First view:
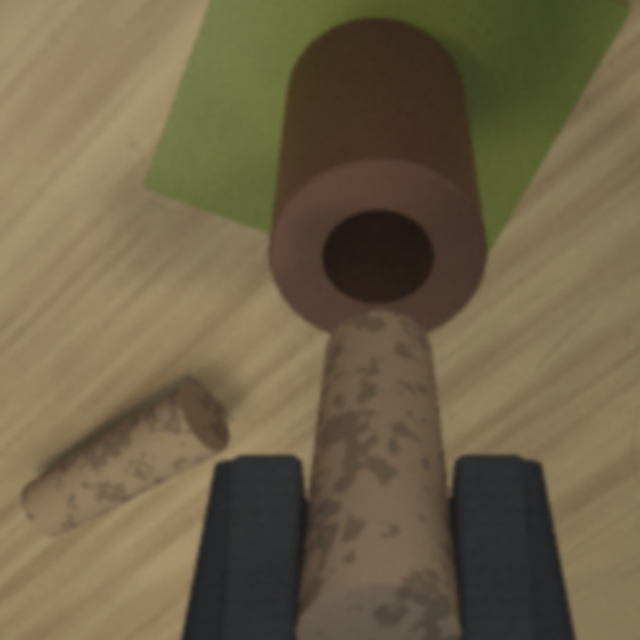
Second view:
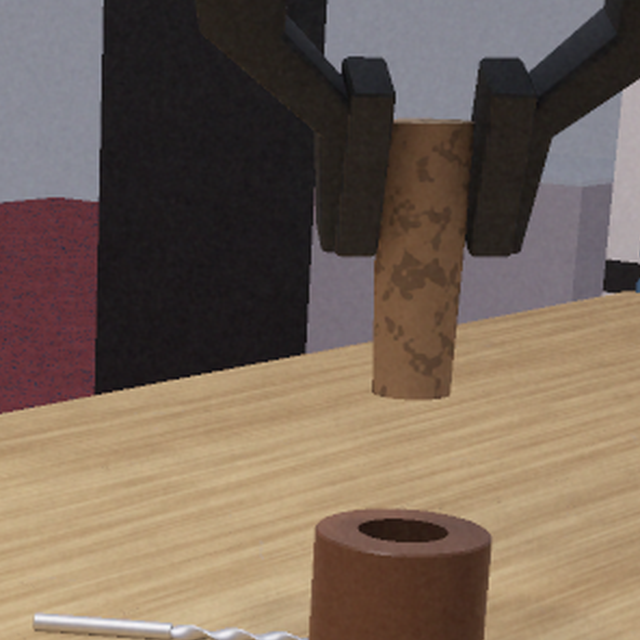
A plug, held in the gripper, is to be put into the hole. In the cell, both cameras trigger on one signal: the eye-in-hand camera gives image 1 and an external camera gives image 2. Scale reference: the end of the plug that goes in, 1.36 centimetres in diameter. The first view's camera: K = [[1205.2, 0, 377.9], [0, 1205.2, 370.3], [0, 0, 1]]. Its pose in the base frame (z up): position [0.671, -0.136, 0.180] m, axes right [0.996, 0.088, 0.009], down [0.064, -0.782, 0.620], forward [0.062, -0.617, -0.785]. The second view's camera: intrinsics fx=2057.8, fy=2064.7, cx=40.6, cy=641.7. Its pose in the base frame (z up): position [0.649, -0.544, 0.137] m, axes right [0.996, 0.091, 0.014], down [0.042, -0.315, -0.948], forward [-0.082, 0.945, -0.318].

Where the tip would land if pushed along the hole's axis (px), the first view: (377, 250)
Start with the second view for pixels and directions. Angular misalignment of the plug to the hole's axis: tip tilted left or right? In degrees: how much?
1° right
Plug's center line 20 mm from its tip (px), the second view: (418, 265)
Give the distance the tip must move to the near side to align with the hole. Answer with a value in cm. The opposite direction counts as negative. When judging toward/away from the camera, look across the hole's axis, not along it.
0.1
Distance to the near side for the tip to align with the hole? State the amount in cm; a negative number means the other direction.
0.1
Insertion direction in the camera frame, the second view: [-0.01, 0.95, 0.32]
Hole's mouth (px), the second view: (403, 530)
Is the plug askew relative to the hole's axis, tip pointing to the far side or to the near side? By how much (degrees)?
1° to the near side
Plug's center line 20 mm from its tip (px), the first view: (378, 472)
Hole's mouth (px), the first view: (378, 258)
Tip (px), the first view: (378, 355)
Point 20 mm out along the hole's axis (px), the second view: (412, 407)
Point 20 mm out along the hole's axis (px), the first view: (379, 352)
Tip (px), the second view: (411, 393)
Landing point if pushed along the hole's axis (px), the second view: (401, 528)
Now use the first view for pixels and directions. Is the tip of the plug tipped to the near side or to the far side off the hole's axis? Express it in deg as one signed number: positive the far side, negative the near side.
1
